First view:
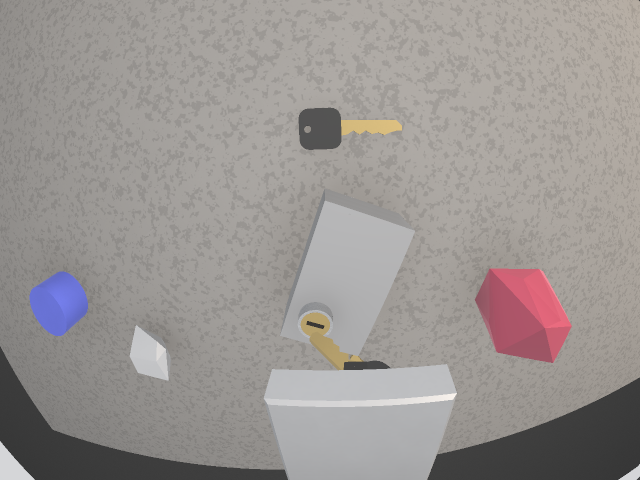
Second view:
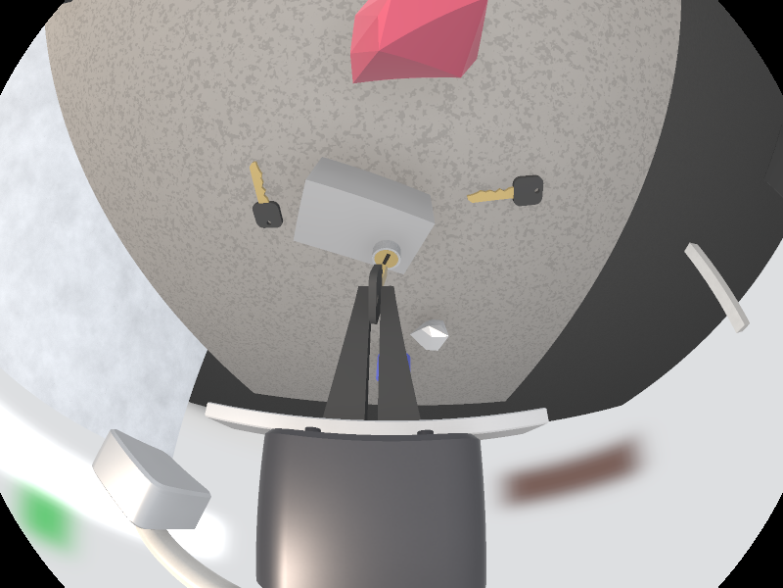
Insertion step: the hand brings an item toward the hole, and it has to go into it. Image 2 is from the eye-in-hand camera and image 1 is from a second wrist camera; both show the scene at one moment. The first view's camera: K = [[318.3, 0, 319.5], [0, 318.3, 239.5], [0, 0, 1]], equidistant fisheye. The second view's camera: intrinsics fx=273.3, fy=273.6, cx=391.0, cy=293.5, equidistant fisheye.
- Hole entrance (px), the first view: (315, 325)
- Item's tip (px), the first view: (314, 334)
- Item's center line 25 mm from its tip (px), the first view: (342, 360)
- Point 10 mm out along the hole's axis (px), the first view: (314, 336)
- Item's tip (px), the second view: (385, 268)
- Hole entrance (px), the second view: (386, 259)
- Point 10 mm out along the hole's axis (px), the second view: (385, 270)
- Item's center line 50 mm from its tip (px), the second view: (374, 297)
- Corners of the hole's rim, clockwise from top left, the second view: (387, 253), (390, 254), (385, 264), (381, 263)
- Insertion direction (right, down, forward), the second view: [0.04, -0.75, 0.66]
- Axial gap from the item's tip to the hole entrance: 8 mm
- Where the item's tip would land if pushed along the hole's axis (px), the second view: (386, 259)
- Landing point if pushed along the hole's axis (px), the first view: (315, 325)

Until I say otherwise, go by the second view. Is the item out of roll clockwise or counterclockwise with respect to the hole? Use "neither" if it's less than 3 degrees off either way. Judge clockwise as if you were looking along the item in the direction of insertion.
Counterclockwise

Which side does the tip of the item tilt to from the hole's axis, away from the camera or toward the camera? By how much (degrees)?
Away, 28.9 degrees

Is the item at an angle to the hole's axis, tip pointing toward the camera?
No

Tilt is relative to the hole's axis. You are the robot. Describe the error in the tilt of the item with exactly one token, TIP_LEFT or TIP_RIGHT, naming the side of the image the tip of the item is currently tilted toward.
TIP_RIGHT

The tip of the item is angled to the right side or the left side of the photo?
It is angled to the right side.

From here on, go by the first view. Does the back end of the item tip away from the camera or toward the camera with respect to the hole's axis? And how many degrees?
Toward, 6.1 degrees

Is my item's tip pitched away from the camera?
Yes.
